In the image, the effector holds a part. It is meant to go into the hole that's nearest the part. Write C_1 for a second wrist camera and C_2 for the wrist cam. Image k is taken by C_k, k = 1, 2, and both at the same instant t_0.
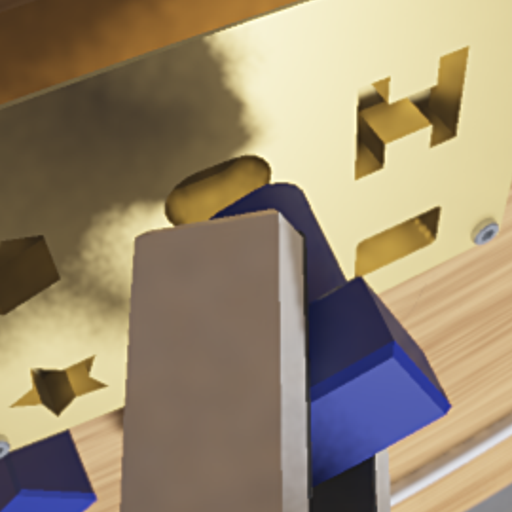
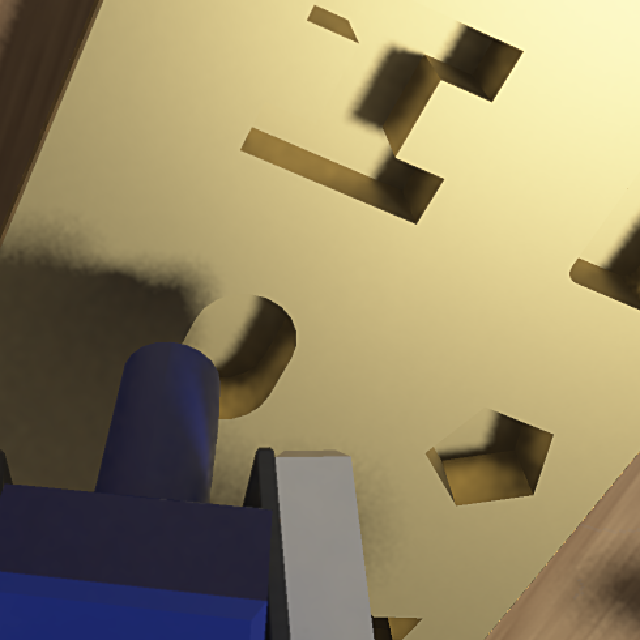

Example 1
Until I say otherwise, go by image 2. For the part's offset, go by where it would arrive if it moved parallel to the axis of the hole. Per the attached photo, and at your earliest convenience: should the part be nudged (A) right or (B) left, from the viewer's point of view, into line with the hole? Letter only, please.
A
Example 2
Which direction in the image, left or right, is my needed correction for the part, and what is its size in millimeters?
Right, 6.5 mm
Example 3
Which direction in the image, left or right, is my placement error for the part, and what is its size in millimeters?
Left, 6.5 mm
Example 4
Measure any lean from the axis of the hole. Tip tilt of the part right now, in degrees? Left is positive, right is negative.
-6°
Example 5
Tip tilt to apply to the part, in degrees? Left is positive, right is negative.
+6°
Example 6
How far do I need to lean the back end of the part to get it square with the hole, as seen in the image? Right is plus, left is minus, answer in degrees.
6°
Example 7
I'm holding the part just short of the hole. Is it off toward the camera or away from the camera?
It's off toward the camera.
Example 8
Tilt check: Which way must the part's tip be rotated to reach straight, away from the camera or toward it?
The tip must be rotated 7° away from the camera.
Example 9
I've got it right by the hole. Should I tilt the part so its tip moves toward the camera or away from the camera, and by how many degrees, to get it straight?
Tip away from the camera, 7°
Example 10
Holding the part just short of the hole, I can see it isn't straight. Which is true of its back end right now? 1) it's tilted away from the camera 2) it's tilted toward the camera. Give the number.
1
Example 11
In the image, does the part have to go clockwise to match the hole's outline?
Yes.
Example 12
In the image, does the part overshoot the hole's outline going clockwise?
No.
